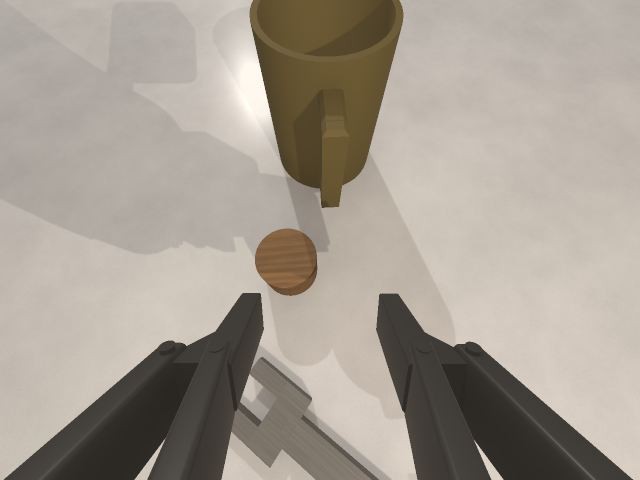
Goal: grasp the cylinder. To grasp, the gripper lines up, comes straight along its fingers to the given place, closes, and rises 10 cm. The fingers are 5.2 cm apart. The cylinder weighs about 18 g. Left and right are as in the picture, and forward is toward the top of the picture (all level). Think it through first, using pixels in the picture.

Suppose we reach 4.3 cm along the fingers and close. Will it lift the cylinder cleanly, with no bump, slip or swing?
Open fingertips: (277, 270) and (362, 270)
Their height above the table: 2.1 cm
Way in: a finger hits the cylinder at (274, 286).
Answer: No
